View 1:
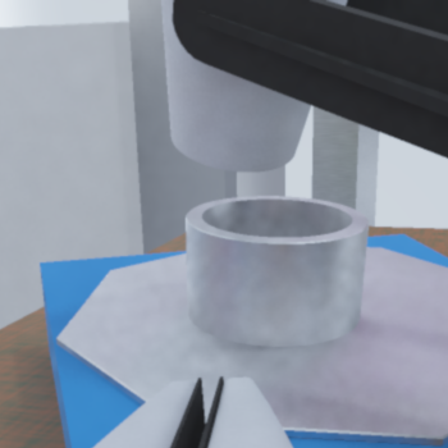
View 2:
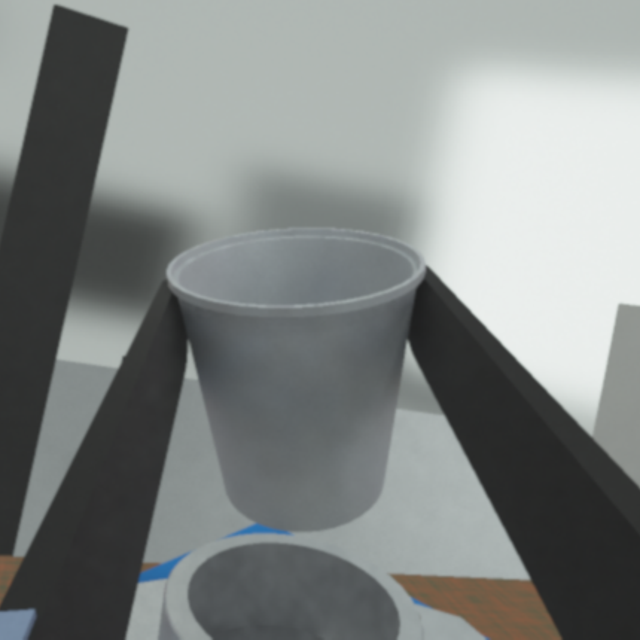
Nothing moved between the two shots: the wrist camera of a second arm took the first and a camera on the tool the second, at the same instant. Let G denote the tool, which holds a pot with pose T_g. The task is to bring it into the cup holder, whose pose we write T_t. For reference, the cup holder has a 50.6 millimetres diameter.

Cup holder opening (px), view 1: (276, 216)
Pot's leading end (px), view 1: (234, 141)
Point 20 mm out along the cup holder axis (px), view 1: (279, 155)
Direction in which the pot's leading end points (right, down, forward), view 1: [-0.13, 0.74, 0.66]
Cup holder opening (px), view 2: (293, 597)
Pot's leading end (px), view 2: (304, 475)
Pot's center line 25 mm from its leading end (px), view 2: (300, 391)
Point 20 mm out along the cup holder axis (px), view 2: (306, 516)
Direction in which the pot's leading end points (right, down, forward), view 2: [0.04, 0.95, 0.31]
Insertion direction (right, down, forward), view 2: [-0.14, 0.99, 0.05]
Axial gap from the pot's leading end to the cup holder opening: 23 mm
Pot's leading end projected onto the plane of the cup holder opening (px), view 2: (291, 558)
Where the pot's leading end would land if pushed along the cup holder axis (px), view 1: (233, 209)
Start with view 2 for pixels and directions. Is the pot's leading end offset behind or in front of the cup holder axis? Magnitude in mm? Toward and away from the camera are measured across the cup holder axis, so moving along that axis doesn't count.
17 mm behind
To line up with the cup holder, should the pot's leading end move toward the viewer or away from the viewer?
Toward
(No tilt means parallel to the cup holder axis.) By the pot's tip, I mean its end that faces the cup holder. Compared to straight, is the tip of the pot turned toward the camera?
No
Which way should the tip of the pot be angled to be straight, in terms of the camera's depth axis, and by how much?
Toward the camera, 15.8°
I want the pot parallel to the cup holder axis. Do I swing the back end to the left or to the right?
Right
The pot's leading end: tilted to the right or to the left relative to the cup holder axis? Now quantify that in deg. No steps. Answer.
9.0° right
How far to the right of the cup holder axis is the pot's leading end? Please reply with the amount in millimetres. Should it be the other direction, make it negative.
-2
